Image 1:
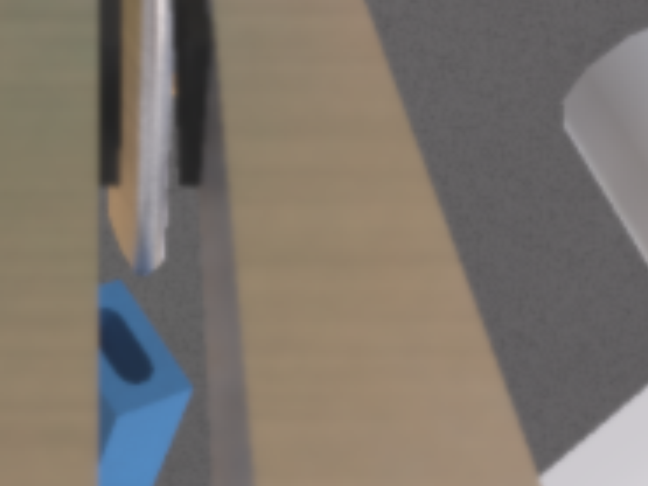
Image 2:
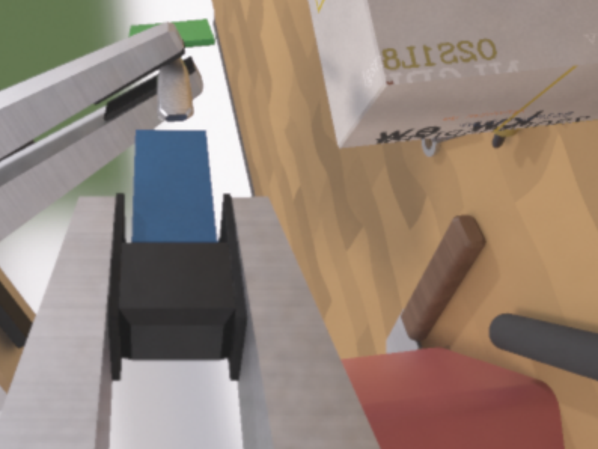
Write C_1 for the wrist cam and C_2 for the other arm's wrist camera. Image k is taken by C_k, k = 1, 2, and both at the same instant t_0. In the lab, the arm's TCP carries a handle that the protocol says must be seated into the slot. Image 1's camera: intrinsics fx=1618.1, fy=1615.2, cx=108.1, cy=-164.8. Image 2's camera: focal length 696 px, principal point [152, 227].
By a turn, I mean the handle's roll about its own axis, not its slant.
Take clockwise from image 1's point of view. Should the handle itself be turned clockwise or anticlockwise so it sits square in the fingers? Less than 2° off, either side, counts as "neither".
clockwise

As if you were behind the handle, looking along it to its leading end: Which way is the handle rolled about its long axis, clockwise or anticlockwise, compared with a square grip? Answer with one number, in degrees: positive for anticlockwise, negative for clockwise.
24

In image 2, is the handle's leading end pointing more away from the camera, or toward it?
toward

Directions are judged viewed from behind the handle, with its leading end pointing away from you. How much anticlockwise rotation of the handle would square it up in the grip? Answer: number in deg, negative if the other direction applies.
-24
